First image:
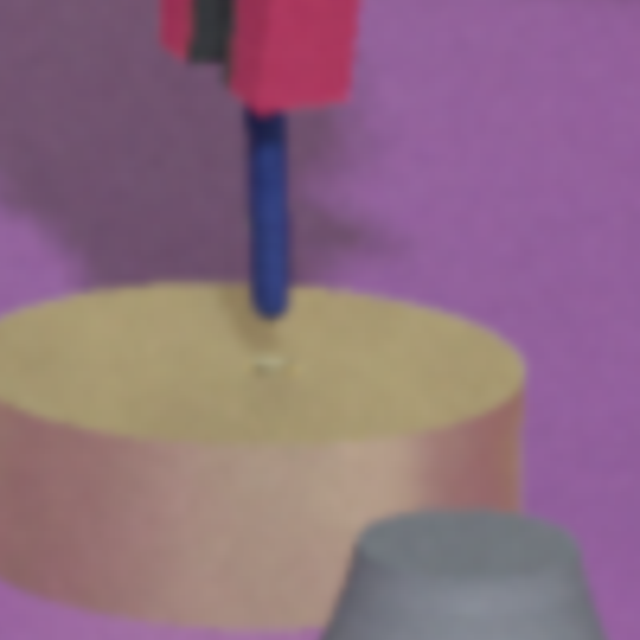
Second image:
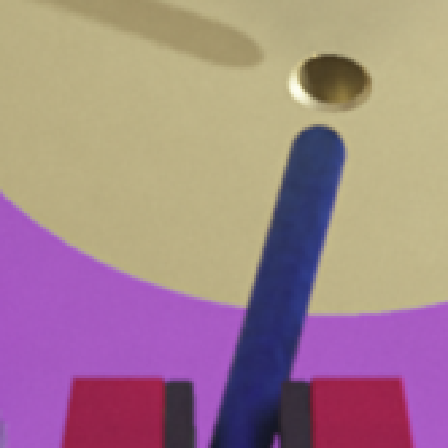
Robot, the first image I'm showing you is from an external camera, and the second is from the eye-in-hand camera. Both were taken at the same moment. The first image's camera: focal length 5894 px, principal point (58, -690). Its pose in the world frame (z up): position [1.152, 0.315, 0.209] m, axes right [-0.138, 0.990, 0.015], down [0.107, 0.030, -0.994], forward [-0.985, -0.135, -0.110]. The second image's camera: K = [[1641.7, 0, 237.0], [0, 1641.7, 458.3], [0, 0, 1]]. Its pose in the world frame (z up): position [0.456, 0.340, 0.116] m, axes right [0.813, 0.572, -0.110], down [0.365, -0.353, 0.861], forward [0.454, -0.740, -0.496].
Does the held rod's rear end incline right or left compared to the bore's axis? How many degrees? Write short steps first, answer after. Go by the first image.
Tip at (272, 321)
20 mm back along its center line: (266, 142)
If it were straight, that would be at (275, 145)
The difference has a component of 9.6 px left
At about 8.99 px/mm, that's 9.6 / 8.99 = 1.1 mm
Its rear end leans asin(1.1 / 20) = 3° that way, so its tip points right
Answer: left, 3 degrees
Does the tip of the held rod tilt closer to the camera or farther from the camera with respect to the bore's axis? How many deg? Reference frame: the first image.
closer, 6 degrees
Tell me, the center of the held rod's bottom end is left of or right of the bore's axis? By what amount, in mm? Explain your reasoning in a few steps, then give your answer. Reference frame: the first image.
Tip at (272, 321), bore at (274, 366)
Gap along the axis ≈ 5.1 mm
Pushed straight in, it lands at (271, 365)
Its miss has a component of 2.7 px left
Scale that way ≈ 8.97 px/mm
Offset = 2.7 / 8.97 = 0.3 mm
Answer: left, 0.3 mm
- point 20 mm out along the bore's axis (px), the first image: (277, 190)
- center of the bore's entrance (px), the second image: (331, 84)
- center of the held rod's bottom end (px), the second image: (323, 132)
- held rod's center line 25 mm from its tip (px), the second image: (258, 381)
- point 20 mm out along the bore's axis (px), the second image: (309, 276)
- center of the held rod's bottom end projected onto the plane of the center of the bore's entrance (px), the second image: (328, 85)
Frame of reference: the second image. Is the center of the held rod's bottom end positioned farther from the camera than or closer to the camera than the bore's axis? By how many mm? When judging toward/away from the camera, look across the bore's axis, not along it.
farther, 0.3 mm
